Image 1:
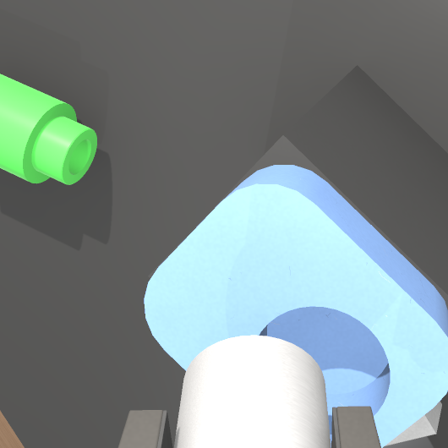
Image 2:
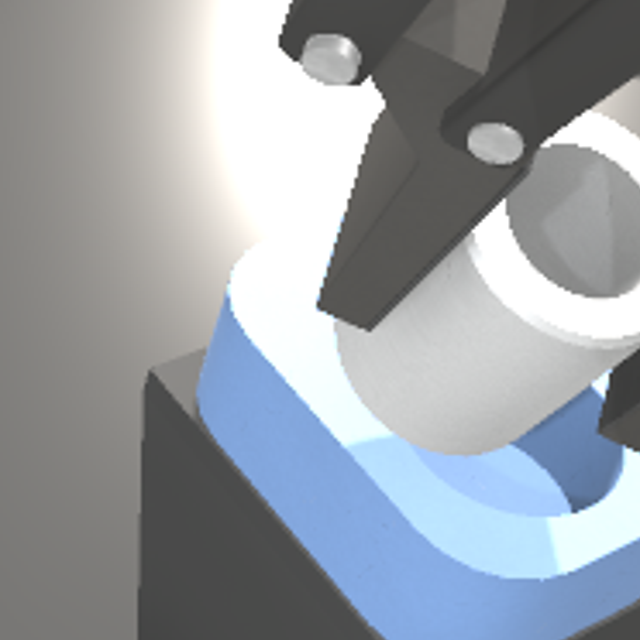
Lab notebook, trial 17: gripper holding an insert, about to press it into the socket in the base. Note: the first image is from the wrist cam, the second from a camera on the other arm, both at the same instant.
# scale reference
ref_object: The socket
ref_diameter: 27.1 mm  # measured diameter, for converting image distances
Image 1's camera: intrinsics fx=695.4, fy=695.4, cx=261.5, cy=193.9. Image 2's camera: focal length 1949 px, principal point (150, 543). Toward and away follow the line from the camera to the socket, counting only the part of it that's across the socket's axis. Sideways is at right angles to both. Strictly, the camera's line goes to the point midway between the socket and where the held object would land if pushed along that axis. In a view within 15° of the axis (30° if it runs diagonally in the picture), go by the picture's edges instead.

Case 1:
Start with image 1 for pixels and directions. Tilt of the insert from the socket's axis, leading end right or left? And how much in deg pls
Left, 16 deg
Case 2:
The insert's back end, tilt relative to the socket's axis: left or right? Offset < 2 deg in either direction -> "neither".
Right
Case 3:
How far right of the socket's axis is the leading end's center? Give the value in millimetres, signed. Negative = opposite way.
-10
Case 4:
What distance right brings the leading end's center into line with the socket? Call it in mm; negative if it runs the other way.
10
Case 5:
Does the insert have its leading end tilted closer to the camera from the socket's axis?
Yes
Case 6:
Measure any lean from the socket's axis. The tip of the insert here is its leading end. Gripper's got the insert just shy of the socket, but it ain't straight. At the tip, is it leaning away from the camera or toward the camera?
Toward
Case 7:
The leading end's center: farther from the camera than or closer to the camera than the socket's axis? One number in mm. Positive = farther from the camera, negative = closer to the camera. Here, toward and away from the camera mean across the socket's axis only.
3
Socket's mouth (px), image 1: (318, 371)
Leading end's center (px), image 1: (254, 388)
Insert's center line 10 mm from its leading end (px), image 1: (253, 432)
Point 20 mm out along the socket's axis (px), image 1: (302, 430)
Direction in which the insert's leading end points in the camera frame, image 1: [0.01, -0.51, 0.86]
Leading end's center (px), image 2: (444, 345)
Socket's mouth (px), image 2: (511, 424)
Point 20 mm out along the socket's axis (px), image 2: (575, 300)
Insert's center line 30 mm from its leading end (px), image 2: (582, 221)
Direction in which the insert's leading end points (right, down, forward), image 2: [-0.31, 0.31, 0.90]
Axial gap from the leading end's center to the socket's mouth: 9 mm
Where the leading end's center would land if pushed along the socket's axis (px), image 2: (420, 397)
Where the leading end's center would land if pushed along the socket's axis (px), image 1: (264, 366)
